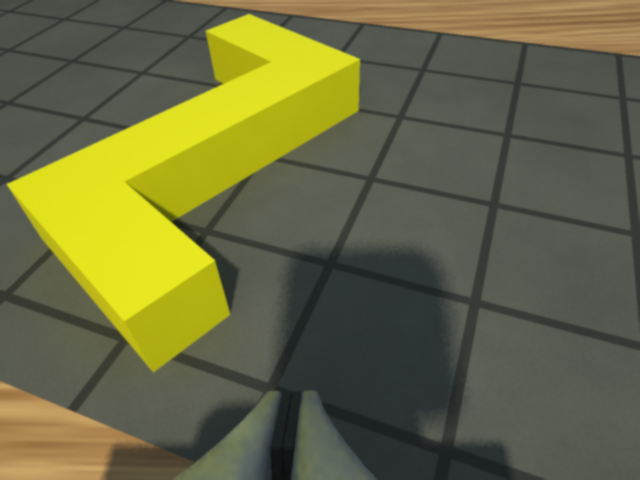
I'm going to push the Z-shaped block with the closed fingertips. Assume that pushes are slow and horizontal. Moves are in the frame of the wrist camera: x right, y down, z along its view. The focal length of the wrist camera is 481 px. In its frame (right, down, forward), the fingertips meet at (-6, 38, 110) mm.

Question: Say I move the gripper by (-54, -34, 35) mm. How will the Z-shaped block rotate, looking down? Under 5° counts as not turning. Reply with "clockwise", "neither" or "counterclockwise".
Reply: clockwise
